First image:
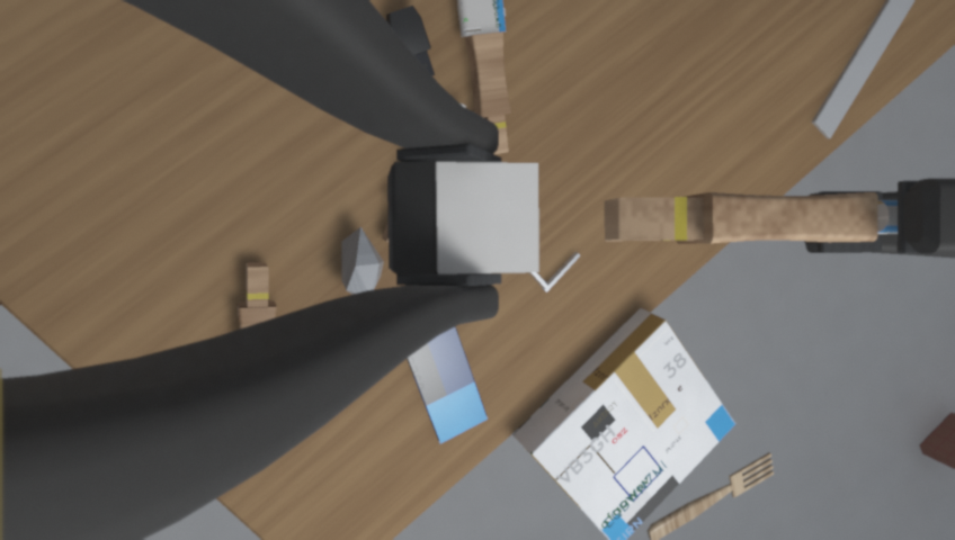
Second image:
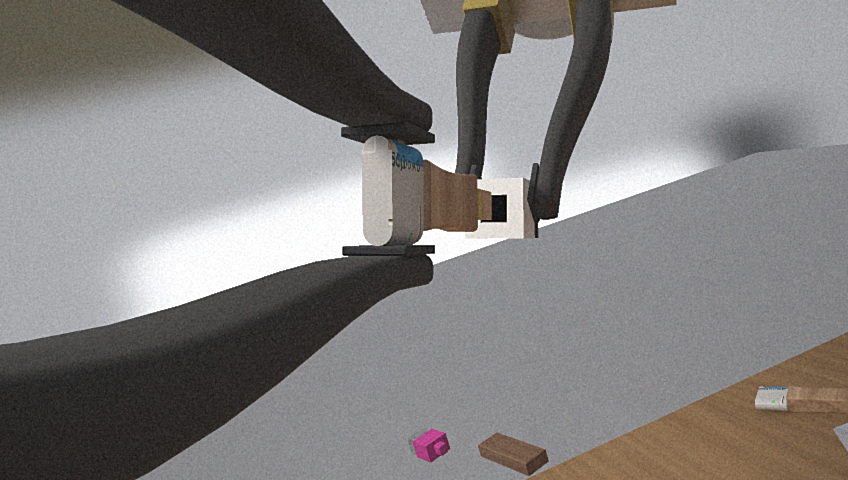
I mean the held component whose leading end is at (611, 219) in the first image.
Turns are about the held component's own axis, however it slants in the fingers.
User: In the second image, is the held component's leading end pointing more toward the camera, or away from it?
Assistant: Away
